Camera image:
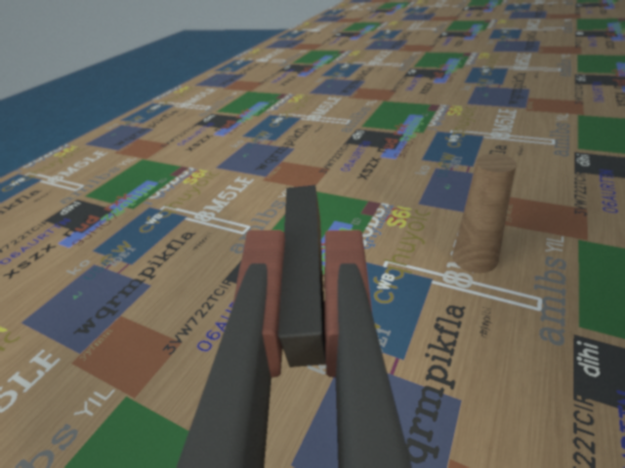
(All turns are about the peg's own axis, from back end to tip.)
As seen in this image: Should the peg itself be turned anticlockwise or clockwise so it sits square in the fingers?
Clockwise
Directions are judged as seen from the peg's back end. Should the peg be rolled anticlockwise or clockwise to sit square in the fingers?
Clockwise
